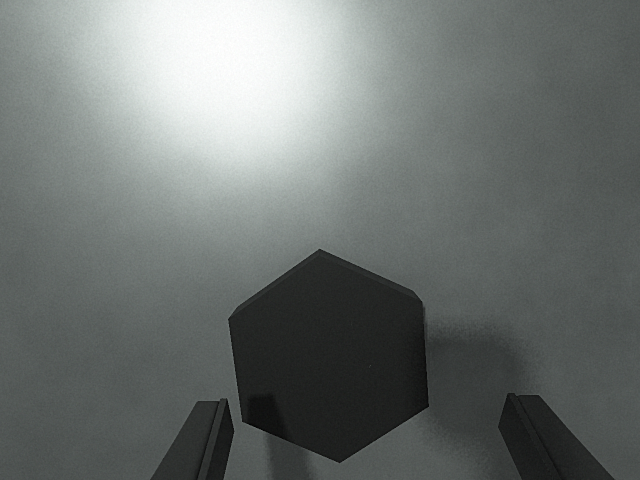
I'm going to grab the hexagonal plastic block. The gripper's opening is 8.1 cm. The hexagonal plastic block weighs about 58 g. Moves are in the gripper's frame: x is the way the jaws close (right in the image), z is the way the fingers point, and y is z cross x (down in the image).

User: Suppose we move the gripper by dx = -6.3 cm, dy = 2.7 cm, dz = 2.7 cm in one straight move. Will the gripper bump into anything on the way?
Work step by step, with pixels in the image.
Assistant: Path of the gripper's tip: (365, 411) to (201, 400)
Height above the table: 4.3 cm to 0.8 cm
After 5.4 cm, a finger hits the hexagonal plastic block at (344, 413).
Answer: Yes

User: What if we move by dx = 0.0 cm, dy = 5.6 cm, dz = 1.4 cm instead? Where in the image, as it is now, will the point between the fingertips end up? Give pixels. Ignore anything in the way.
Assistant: (358, 475)

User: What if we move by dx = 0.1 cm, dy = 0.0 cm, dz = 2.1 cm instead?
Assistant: (361, 358)
